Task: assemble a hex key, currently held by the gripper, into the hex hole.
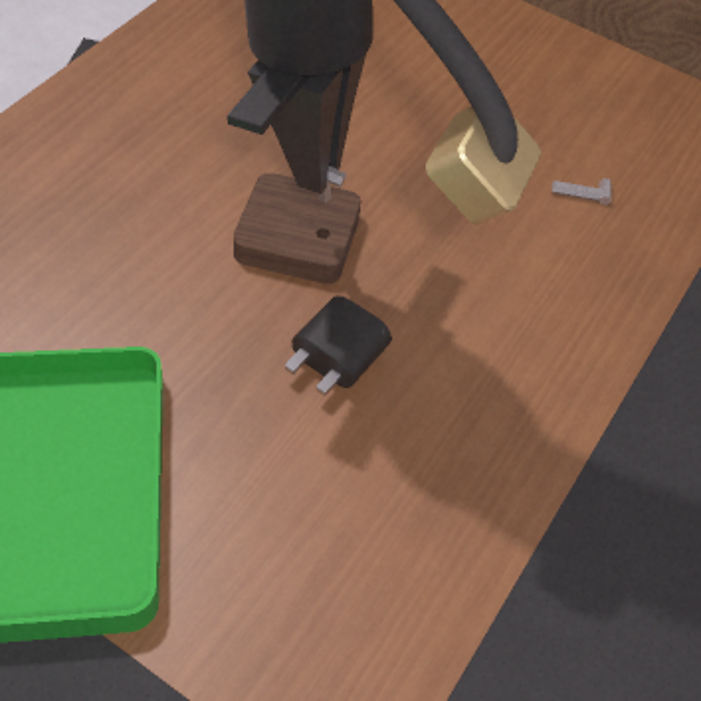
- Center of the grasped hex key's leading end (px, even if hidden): (324, 196)
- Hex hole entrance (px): (323, 233)
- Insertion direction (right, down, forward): [-0.09, 0.67, 0.74]
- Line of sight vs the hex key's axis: 22 degrees
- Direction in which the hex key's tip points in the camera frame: [-0.03, 0.37, 0.93]
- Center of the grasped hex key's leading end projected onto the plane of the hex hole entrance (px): (322, 233)
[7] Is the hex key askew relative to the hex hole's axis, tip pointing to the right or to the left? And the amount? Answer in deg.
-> Hard to tell from this view: somewhere between 16 degrees left and 18 degrees right. A closer look or another angle would help.
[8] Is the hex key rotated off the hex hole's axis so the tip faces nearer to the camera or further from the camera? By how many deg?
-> Unclear from this view: somewhere between 3 degrees nearer and 42 degrees further. I'd look again from closer, or from another side.
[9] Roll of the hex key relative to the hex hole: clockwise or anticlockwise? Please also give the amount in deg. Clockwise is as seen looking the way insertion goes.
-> Hard to tell from this view: probably between 37 degrees clockwise and 6 degrees anticlockwise. I'd look again from closer, or from another side.
